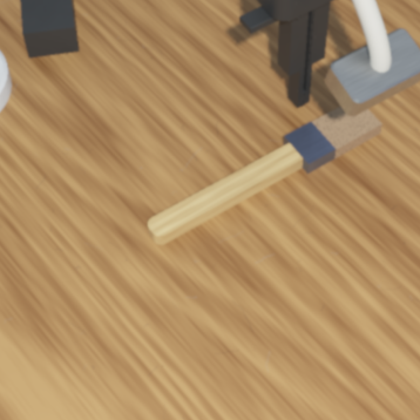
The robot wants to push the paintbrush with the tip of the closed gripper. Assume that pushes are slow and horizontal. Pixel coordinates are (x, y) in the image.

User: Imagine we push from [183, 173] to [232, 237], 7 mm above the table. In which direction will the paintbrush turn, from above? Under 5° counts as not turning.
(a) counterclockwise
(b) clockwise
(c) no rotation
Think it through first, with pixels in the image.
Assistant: In the image, it goes mostly down.
The center of mass is at [280, 163].
The push's line passes left of the center of mass.
Pushing down, left of the center of mass, turns it counterclockwise.
Answer: a
